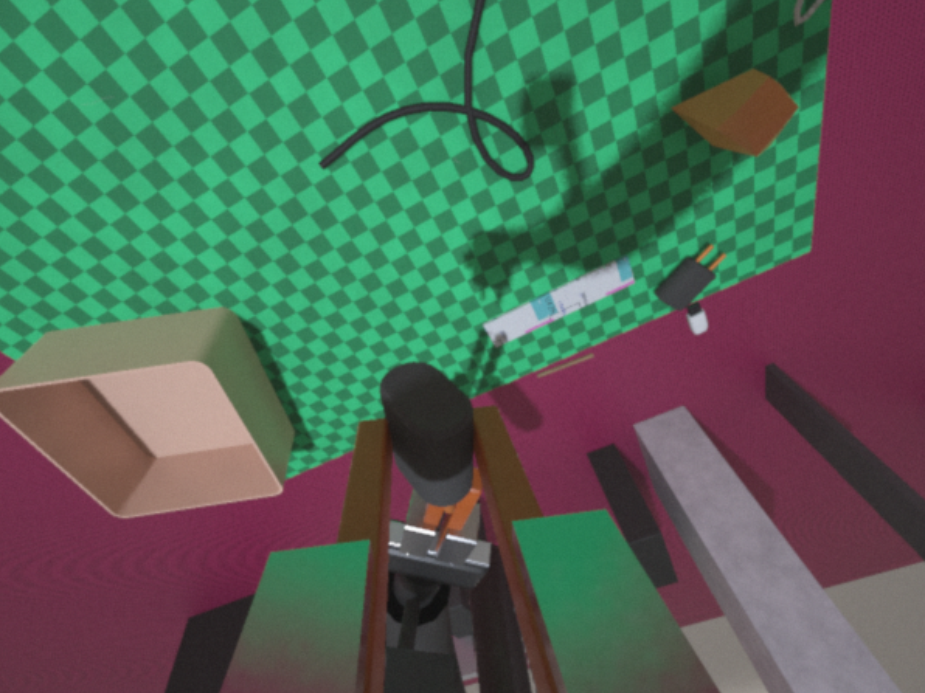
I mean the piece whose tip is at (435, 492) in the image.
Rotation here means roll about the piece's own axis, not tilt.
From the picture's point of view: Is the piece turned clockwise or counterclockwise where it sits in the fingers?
counterclockwise

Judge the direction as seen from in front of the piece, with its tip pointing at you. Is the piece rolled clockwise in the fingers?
yes

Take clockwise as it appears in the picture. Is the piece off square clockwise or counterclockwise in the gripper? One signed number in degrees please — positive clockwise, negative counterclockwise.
-30

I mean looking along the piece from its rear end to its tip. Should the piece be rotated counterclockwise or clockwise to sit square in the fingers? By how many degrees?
clockwise, 30 degrees
